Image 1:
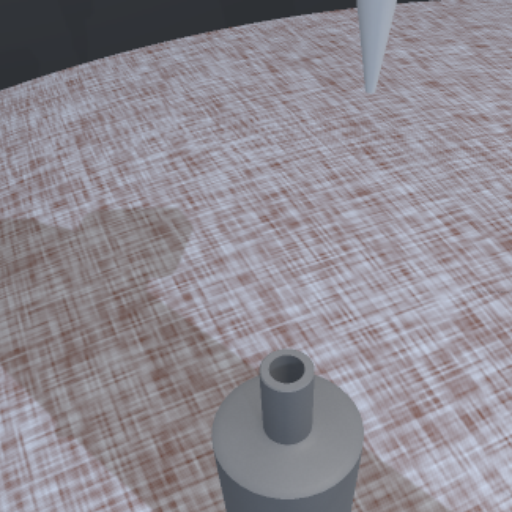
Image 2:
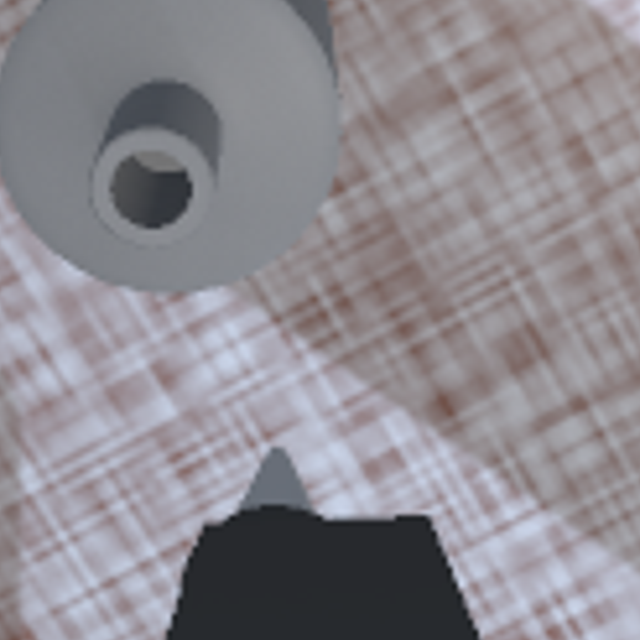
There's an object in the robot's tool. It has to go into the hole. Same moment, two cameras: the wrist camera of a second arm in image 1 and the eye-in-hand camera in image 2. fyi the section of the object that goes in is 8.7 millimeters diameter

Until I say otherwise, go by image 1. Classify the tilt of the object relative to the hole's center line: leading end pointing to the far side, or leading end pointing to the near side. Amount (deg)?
Near side, 5°

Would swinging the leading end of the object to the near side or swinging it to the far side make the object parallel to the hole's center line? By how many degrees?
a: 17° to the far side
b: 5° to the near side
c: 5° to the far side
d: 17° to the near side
c

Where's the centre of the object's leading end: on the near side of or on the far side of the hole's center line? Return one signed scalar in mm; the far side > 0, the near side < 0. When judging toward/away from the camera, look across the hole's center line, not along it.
1.1

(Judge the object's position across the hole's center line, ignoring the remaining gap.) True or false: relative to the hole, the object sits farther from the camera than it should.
True

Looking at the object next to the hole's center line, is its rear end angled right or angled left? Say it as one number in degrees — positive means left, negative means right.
0

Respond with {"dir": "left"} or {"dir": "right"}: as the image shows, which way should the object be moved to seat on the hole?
{"dir": "left"}

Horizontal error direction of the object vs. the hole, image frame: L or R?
R
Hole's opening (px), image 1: (286, 369)
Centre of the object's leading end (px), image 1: (370, 91)
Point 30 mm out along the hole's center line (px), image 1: (285, 286)
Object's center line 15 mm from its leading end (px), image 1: (375, 11)
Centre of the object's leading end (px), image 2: (277, 458)
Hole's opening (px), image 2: (151, 189)
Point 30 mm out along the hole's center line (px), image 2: (129, 270)
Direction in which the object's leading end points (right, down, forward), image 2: [-0.05, -0.17, 0.98]
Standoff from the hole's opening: 78.6 mm
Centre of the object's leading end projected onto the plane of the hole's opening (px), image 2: (281, 180)
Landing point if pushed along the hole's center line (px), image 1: (344, 368)
